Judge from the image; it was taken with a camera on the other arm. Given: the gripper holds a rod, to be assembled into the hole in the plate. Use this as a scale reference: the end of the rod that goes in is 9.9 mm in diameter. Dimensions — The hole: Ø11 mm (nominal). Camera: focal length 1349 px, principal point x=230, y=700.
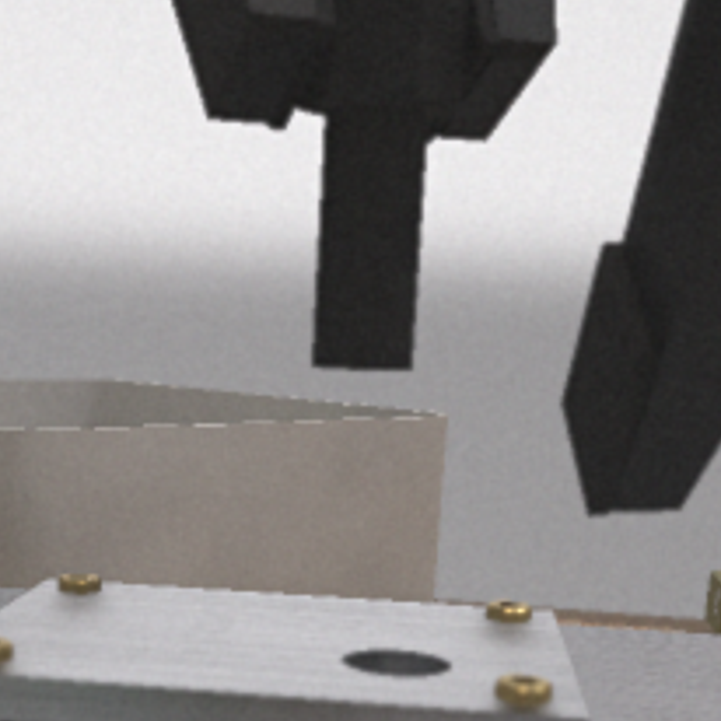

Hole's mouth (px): x=396, y=662
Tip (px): x=361, y=368
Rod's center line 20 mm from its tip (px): x=374, y=148
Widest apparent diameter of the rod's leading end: 101 px
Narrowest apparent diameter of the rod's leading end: 4 px
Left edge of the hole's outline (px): x=341, y=659
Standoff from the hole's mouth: 28.2 mm
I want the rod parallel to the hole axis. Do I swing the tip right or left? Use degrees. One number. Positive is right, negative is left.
0
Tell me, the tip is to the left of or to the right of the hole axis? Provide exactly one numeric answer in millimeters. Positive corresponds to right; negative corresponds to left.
-5.3
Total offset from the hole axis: 6.8 mm
